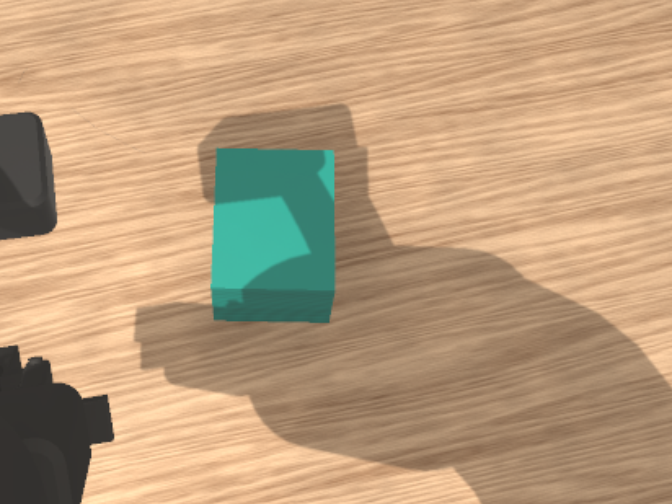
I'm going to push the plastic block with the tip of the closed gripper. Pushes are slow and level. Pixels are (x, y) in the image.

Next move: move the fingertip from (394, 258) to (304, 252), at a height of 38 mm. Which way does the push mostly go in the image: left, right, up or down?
left

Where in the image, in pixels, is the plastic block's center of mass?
(273, 236)

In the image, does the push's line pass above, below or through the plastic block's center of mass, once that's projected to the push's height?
Below it

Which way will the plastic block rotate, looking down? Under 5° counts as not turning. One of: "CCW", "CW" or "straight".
CW
